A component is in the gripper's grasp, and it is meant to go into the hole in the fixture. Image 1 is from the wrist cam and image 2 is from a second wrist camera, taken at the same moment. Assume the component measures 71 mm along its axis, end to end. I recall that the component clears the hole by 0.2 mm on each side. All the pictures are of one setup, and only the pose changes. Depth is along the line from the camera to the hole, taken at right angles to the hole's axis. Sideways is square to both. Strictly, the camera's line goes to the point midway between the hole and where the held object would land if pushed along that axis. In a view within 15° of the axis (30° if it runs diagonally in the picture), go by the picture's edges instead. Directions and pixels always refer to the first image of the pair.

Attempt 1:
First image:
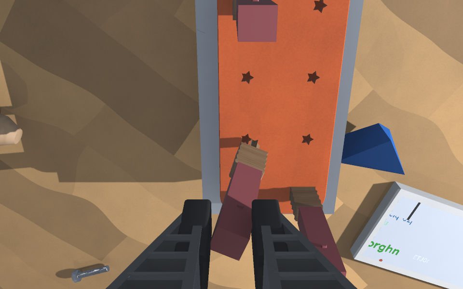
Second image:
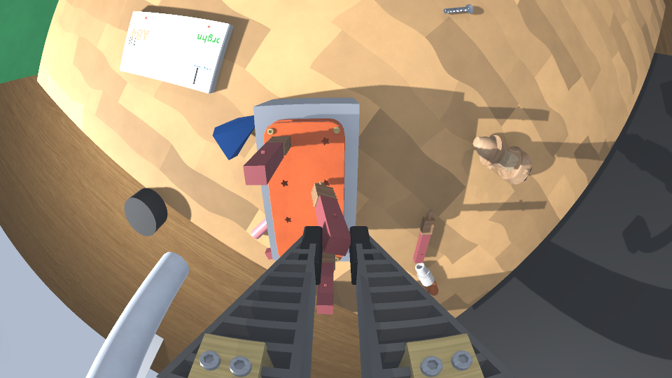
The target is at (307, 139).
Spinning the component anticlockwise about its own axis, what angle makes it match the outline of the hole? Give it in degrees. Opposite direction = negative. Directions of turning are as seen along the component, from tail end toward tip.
+20
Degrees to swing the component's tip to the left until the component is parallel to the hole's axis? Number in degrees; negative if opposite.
+9
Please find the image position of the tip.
(254, 143)
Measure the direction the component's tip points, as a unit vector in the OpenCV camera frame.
[0.17, -0.43, 0.89]

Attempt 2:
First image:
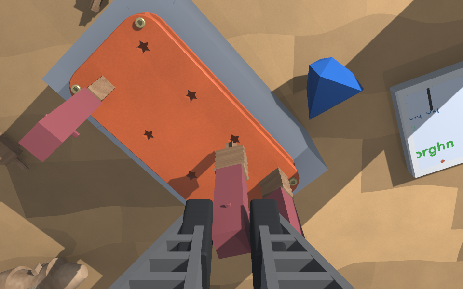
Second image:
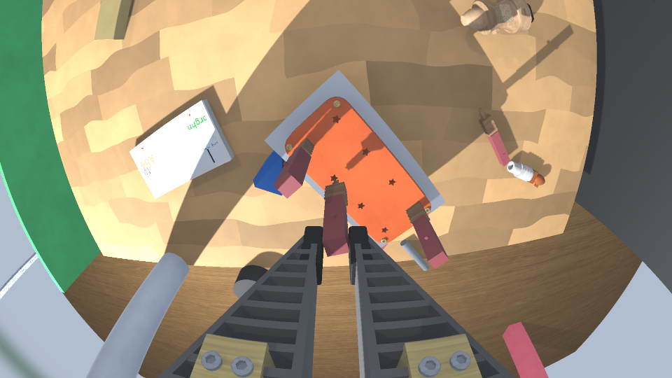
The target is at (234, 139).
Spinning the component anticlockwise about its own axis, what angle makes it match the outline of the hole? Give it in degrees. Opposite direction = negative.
+28
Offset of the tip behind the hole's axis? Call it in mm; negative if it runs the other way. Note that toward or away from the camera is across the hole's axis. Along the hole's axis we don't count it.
0
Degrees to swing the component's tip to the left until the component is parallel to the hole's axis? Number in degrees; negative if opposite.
+1
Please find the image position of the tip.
(231, 144)
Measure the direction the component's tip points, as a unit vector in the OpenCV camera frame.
[0.00, -0.42, 0.91]

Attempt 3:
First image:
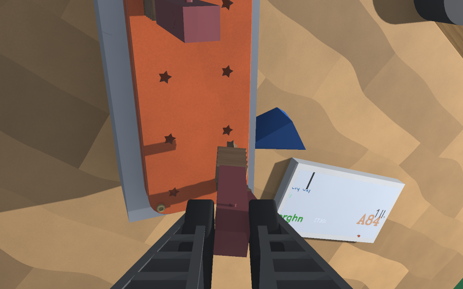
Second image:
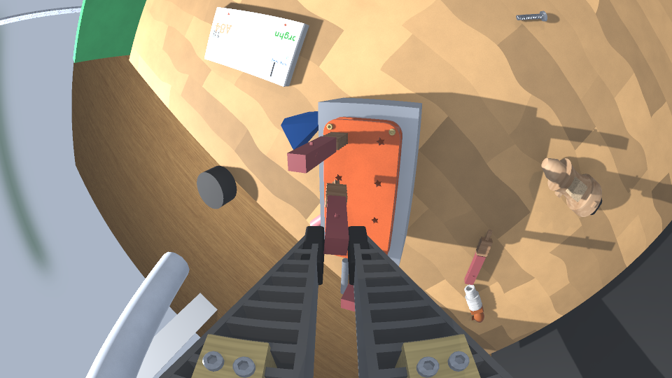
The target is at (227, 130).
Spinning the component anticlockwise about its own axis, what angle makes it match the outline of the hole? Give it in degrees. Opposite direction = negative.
+5
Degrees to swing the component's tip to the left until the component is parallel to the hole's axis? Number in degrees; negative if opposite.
+16
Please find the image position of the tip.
(231, 144)
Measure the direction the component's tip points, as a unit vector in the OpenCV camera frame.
[0.00, -0.42, 0.91]

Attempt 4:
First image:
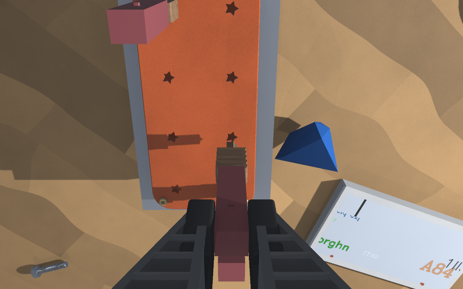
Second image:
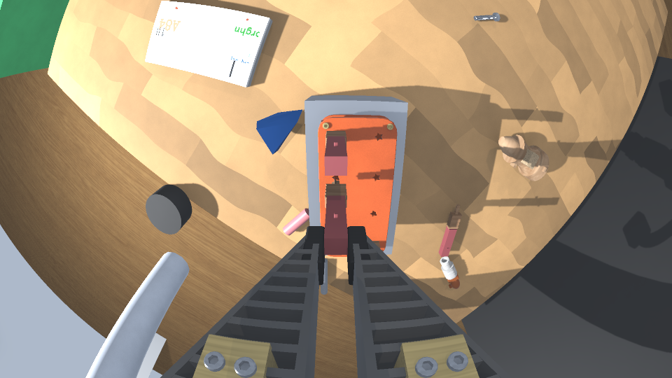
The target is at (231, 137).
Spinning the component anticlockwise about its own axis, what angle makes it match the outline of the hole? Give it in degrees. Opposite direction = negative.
0
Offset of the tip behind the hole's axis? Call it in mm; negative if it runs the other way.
0
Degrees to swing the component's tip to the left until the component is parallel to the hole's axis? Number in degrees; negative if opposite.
0
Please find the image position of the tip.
(231, 144)
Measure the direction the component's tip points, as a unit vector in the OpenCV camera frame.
[0.00, -0.42, 0.91]
